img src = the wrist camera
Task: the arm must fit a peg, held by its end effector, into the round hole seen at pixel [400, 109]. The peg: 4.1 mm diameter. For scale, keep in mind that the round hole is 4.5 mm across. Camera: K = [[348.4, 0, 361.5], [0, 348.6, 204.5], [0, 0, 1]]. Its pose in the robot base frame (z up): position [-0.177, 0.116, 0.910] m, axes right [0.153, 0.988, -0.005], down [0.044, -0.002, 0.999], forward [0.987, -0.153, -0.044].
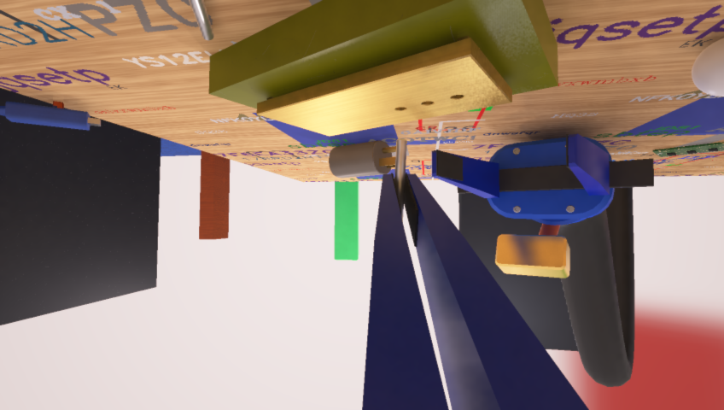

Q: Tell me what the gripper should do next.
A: Swing the peg's tail end 3° to the right and 8° nearer to the camera, pivoting on its tip. Move the peg 4.8 mm further from the camera. Then slide it straight in.

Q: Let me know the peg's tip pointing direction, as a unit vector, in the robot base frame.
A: [-0.13, 0.06, -0.99]

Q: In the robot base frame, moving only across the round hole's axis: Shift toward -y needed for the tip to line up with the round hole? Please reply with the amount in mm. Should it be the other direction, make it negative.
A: 0.6

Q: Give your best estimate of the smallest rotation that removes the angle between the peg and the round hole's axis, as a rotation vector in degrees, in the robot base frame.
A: [-3, -7, 0]

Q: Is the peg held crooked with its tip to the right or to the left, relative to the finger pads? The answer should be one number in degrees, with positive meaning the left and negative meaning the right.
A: -3

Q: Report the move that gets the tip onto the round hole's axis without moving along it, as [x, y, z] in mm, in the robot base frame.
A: [4.8, -0.6, 0.0]
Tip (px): (401, 139)
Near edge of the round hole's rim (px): (400, 107)
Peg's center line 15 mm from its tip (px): (399, 178)
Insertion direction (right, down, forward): [0.00, -1.00, 0.04]
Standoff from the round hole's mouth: 13.1 mm
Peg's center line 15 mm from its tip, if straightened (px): (401, 178)
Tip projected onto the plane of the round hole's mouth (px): (401, 105)
